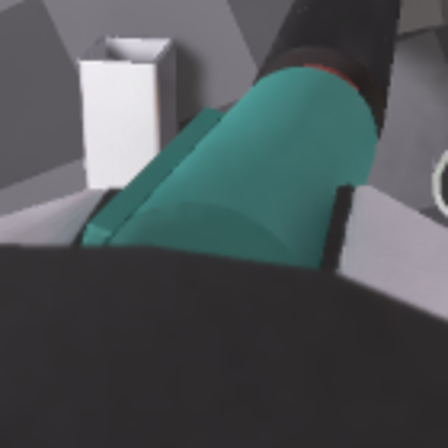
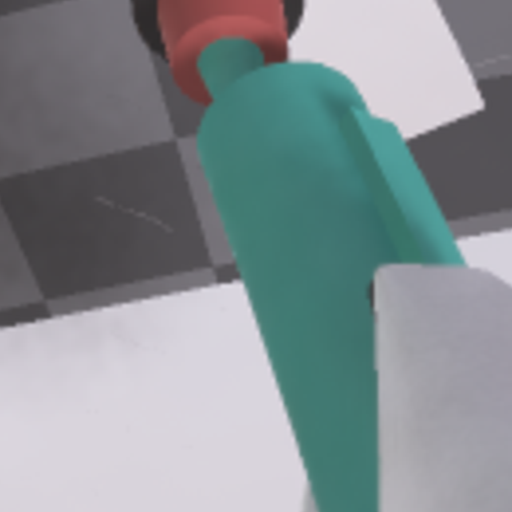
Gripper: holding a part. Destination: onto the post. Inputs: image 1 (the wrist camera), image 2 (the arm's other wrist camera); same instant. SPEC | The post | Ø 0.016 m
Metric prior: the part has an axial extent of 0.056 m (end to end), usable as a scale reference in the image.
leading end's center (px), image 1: [304, 138]
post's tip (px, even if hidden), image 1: [300, 162]
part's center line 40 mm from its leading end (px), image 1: [241, 243]
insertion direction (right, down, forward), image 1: [0.01, -0.41, 0.91]
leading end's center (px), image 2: [281, 129]
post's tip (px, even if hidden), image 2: [238, 103]
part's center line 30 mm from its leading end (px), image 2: [361, 320]
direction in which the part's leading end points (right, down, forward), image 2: [-0.13, -0.79, 0.61]
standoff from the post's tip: 2.9 mm
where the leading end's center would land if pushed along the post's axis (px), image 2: [278, 113]
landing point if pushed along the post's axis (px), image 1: [306, 130]
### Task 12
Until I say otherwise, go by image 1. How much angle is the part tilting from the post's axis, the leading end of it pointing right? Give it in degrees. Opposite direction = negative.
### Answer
4.3
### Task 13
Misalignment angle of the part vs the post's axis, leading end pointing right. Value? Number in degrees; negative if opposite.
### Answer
4.3
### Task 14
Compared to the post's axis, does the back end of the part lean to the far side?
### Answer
no
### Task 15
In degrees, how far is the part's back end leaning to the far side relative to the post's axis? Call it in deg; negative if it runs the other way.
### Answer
-6.4
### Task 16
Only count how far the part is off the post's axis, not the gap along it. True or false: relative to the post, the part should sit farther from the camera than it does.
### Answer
True
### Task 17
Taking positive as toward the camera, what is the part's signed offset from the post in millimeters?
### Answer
+5.0 mm
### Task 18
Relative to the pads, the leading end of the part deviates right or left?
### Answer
right
